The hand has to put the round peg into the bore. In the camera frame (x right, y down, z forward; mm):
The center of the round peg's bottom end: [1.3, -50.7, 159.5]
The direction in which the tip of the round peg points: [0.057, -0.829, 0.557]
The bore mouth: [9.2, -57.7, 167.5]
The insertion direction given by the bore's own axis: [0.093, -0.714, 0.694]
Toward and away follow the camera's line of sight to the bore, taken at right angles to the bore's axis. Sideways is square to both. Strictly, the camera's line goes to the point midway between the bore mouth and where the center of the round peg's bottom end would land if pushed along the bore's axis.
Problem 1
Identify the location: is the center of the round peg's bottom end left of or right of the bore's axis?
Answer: Left

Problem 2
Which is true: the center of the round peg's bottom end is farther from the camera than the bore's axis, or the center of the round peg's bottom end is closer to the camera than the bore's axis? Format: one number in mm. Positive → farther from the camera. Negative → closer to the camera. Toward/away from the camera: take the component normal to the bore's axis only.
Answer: -0.1

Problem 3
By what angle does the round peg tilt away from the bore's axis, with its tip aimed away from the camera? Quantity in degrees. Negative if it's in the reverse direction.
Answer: -10.0

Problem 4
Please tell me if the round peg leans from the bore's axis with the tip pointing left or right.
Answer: Left
